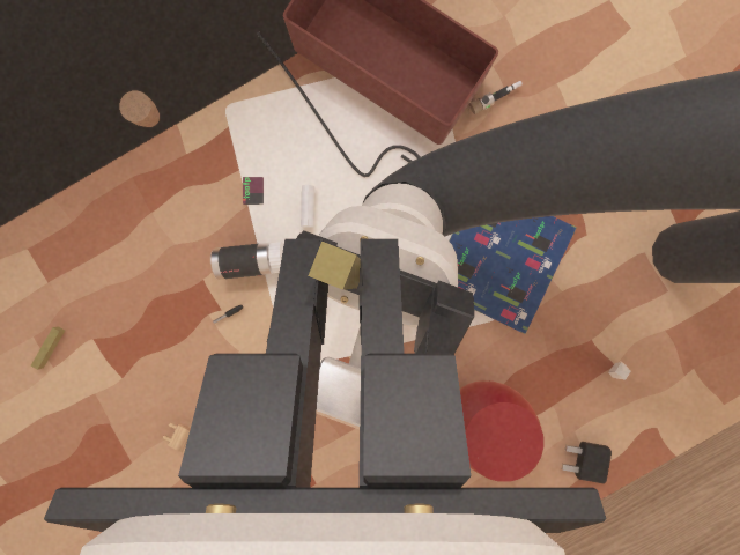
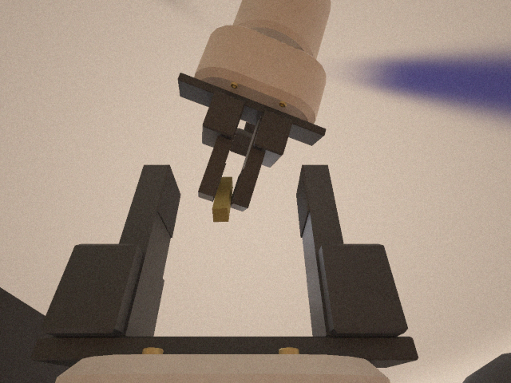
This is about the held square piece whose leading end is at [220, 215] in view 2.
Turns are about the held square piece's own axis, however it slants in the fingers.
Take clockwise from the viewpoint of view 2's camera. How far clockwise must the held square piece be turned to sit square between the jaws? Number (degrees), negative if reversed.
+22

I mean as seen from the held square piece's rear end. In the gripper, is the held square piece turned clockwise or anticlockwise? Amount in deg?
22 deg clockwise

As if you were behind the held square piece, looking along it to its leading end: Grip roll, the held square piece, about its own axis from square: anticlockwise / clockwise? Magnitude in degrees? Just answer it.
22 deg clockwise
